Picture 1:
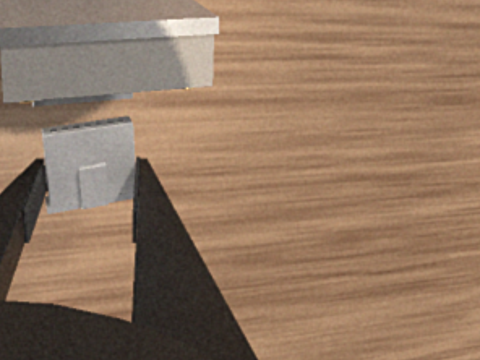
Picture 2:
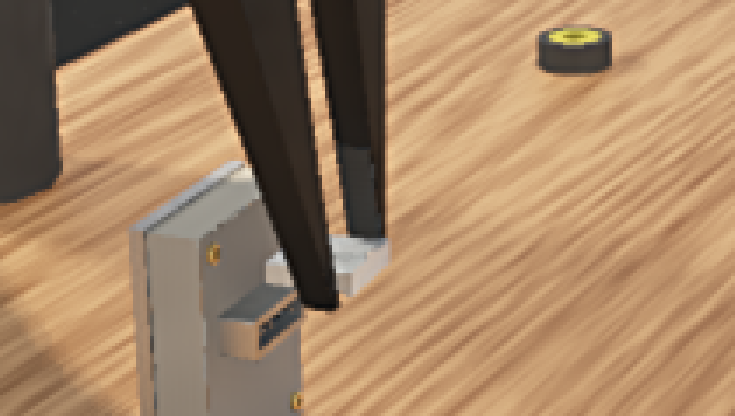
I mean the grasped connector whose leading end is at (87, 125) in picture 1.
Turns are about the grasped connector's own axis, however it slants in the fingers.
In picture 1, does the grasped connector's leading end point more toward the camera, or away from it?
toward
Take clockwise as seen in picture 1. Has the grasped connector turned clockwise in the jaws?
no
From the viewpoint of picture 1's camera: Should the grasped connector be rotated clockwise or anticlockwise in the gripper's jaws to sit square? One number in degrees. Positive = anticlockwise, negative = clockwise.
-14
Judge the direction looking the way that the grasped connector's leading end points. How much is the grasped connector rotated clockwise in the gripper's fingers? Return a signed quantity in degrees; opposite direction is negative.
14
